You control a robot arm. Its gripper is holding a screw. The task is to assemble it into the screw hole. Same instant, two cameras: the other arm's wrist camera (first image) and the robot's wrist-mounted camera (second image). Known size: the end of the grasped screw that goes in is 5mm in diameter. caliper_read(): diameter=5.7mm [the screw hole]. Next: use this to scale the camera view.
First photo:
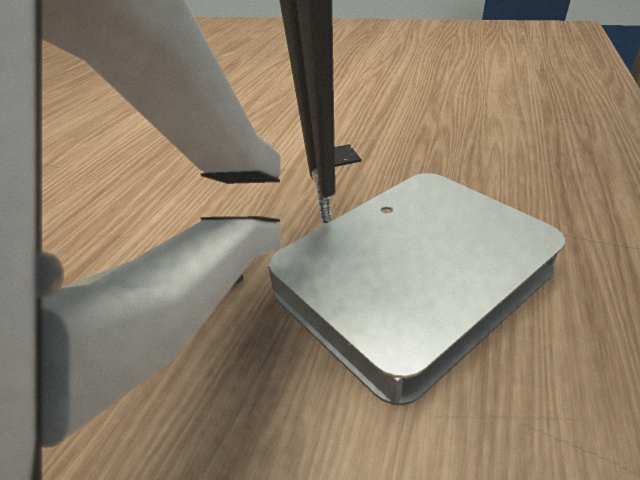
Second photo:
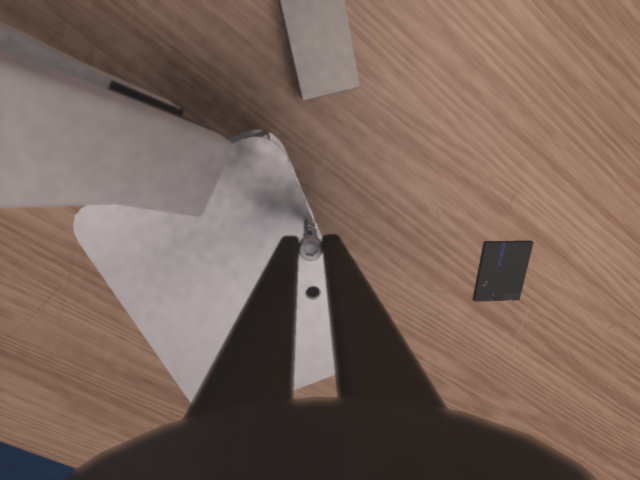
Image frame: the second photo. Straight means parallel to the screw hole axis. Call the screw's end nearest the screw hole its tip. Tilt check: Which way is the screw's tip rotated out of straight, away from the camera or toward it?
The tip is rotated 4° away from the camera.
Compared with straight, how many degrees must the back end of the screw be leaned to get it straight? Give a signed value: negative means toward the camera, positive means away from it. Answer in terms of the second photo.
+4°
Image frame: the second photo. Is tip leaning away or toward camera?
away
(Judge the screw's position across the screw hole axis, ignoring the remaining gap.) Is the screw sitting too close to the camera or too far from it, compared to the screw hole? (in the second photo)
Too close
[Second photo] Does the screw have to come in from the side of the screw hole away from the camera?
No
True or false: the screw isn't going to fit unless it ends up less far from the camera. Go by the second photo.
False
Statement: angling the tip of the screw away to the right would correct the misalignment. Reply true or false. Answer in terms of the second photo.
false
